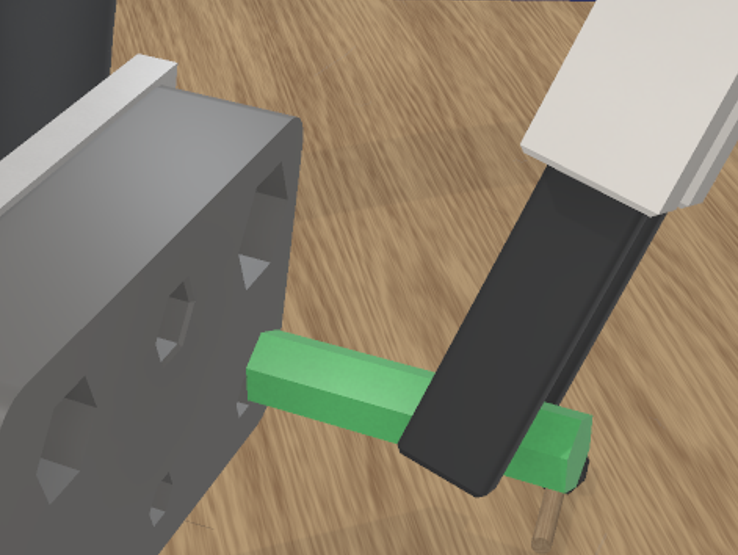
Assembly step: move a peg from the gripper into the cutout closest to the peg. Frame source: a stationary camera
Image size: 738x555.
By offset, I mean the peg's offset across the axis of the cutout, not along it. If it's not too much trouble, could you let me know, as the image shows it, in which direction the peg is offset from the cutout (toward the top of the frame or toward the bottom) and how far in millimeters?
Toward the bottom of the frame, 3.2 mm
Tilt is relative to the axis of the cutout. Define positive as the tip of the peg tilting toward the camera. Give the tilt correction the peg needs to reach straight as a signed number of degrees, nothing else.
6.2
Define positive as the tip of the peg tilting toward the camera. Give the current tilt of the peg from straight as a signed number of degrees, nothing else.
-6.2
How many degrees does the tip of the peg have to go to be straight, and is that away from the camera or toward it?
6.2°, toward the camera
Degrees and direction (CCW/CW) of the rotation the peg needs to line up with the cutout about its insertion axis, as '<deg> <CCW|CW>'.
21.6 CCW
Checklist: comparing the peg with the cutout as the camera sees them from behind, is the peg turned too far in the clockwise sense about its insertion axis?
Yes
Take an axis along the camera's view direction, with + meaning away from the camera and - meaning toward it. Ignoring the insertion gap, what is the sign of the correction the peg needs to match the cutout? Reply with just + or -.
-
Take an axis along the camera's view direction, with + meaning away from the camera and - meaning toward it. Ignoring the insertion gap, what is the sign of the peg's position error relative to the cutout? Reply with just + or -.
+
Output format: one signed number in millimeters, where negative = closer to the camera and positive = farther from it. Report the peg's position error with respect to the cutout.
2.3
